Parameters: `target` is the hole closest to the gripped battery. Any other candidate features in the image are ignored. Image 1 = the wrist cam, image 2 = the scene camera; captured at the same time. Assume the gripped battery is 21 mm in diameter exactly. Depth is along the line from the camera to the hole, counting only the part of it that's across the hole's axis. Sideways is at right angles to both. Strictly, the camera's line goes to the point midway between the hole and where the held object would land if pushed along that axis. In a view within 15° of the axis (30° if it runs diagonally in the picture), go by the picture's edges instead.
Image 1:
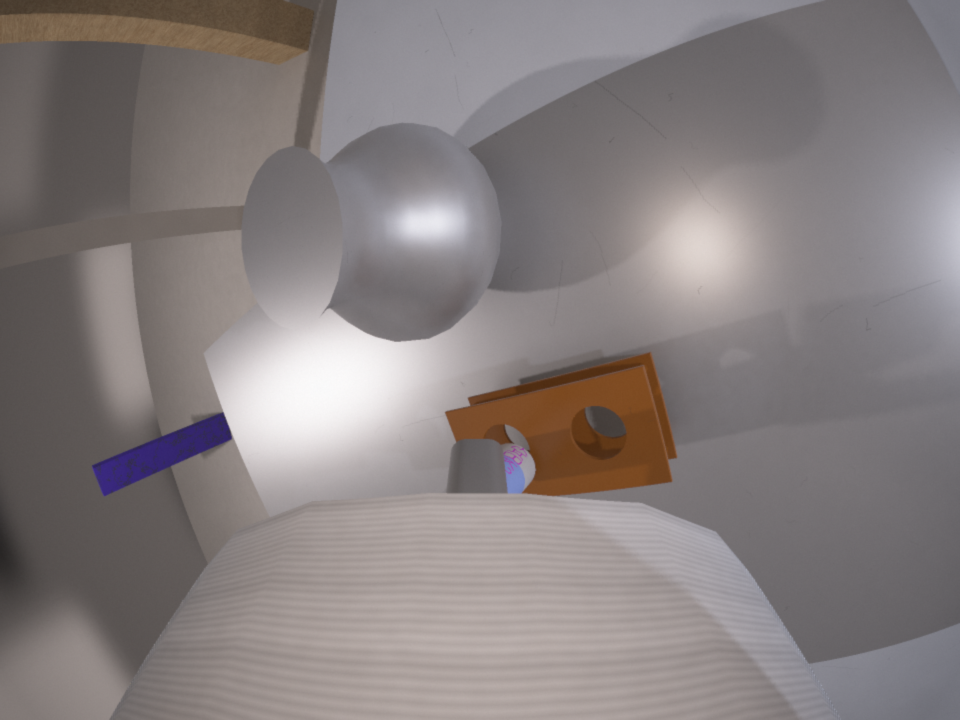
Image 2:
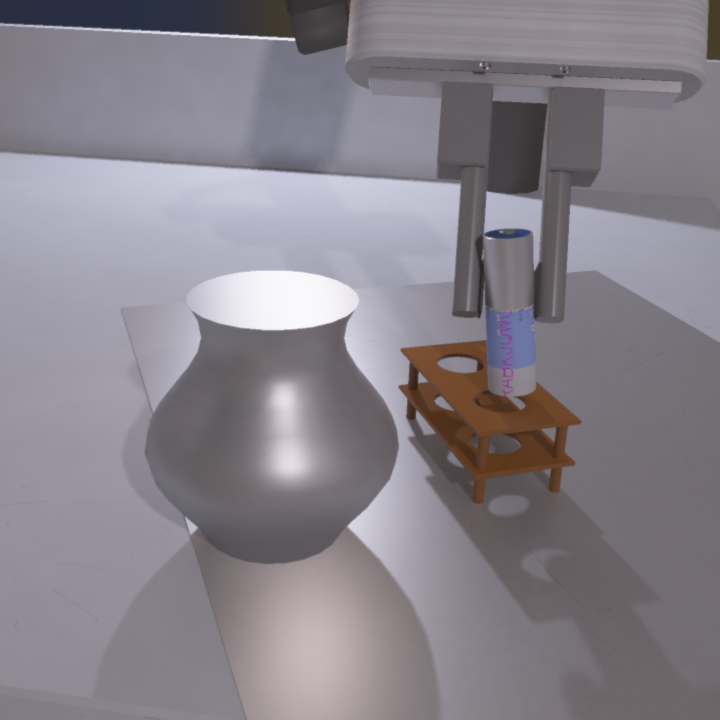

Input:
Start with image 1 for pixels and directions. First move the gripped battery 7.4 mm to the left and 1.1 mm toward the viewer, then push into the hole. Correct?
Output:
No. Tilt the gripped battery's rear end 8° away from the viewer, pivoting on its tip. Then make that move, and slide it straight in.
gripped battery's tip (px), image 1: (512, 465)
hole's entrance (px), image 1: (505, 448)
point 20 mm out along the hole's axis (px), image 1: (483, 469)
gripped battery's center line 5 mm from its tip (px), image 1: (508, 470)
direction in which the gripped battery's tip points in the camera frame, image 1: [0.44, -0.15, 0.89]
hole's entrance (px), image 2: (499, 400)
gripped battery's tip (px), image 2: (512, 388)
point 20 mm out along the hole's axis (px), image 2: (504, 359)
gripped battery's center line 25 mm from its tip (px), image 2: (510, 334)
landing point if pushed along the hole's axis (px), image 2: (511, 396)
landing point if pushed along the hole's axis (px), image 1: (516, 461)
